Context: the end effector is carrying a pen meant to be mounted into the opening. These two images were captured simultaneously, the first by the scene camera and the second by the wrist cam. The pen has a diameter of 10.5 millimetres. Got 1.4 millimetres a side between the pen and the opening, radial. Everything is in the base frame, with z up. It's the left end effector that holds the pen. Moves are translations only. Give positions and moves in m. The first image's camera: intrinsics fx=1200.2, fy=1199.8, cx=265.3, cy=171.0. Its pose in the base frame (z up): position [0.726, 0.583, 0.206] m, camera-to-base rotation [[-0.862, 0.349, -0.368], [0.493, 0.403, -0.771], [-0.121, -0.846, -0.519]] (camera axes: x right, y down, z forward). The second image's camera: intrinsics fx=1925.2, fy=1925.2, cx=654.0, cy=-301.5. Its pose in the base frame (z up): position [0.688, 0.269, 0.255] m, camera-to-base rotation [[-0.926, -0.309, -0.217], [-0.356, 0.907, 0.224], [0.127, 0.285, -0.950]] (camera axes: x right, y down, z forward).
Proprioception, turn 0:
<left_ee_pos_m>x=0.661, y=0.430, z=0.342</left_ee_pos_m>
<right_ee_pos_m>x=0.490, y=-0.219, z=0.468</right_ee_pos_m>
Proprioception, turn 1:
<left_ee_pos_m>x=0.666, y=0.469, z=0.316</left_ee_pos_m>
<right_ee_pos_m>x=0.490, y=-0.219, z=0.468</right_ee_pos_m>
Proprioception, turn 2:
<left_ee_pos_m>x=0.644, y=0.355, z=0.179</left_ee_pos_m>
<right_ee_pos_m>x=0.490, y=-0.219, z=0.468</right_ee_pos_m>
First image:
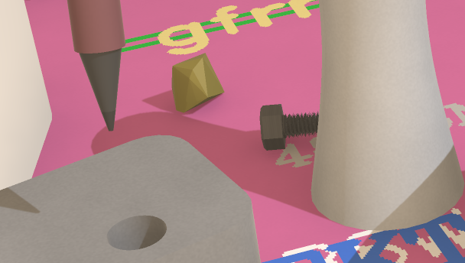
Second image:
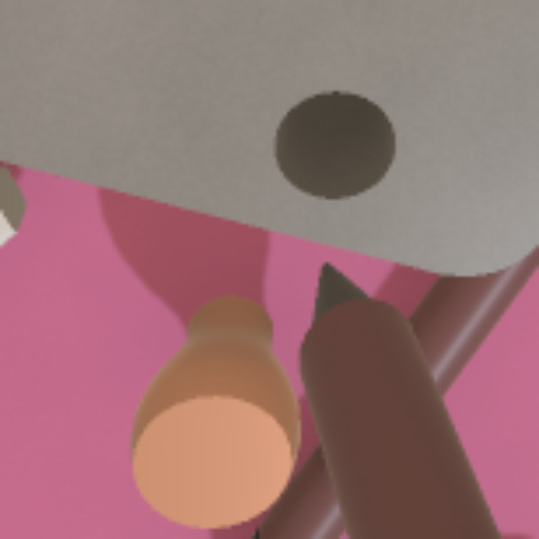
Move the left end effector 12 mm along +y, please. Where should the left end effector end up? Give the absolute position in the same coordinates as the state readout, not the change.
x=0.644, y=0.367, z=0.179
